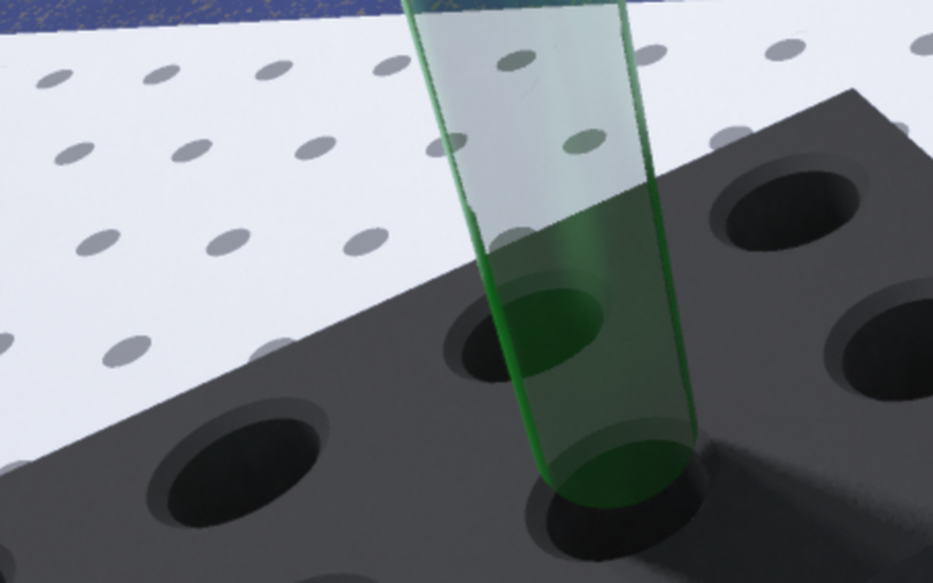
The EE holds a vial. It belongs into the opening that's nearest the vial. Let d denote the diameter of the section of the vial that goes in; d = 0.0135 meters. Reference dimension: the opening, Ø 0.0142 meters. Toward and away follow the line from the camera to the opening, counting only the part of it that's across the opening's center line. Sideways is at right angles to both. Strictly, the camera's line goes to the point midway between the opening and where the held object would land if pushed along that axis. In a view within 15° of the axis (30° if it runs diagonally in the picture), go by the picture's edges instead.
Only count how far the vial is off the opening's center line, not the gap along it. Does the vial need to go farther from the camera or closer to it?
Farther from the camera, by 0.6 mm.
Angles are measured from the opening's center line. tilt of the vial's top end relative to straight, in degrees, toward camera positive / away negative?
+20°
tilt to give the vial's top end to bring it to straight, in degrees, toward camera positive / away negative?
-20°
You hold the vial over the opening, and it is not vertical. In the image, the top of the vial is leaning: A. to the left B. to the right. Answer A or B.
B
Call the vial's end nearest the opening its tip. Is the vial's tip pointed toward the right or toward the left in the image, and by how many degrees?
Toward the left, 4°
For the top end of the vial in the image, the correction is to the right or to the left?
left
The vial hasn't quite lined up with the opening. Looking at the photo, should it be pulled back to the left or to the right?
It should be pulled back to the left.
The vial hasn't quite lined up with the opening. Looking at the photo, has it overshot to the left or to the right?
It has overshot to the right.
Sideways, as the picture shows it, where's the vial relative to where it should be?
Too far right
